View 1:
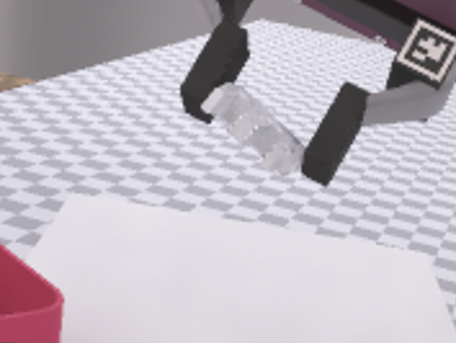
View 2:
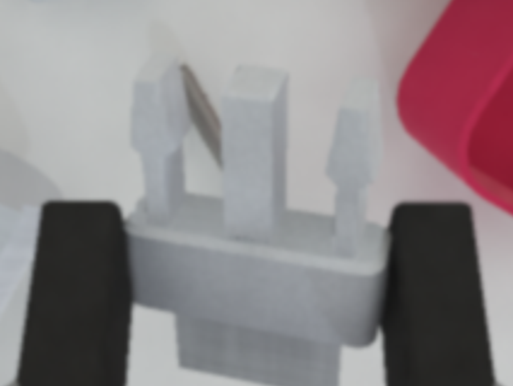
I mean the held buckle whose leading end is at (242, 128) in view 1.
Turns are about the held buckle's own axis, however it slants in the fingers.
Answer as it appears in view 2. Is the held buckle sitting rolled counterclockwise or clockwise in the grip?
Clockwise
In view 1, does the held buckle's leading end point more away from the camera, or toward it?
Toward
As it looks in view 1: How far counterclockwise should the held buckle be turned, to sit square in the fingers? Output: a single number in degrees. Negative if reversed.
+15
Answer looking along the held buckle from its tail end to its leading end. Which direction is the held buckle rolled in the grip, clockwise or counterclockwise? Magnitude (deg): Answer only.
Counterclockwise, 15°
